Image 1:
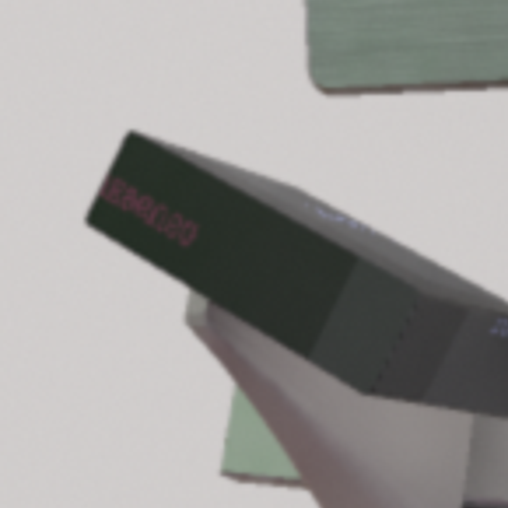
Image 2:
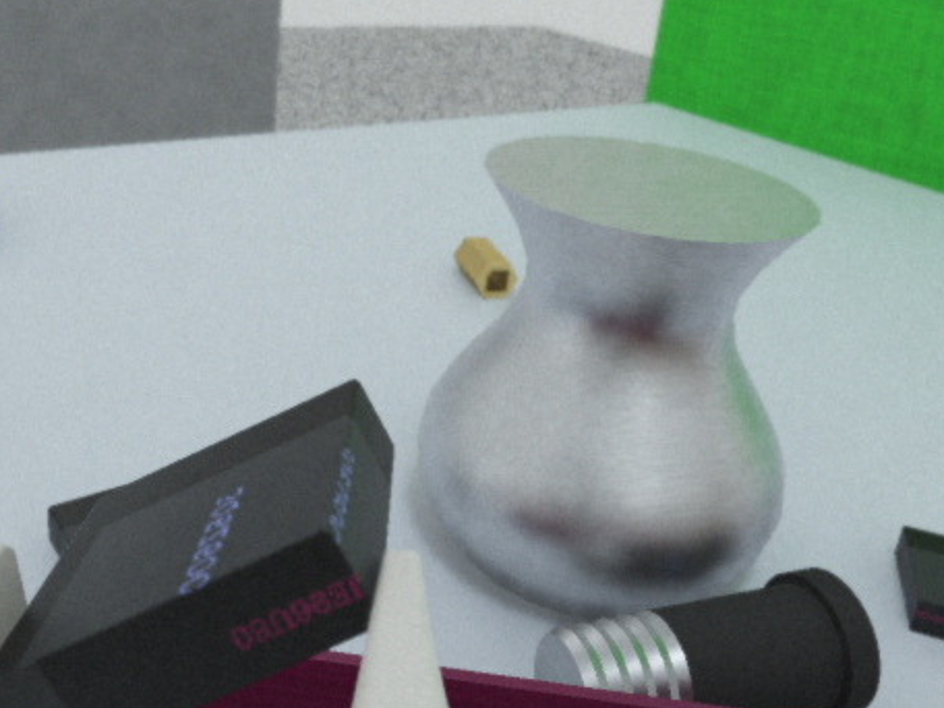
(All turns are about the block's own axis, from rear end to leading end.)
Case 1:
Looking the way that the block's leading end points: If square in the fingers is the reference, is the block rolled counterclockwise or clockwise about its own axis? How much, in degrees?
Counterclockwise, 26°
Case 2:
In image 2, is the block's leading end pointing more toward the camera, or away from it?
Away
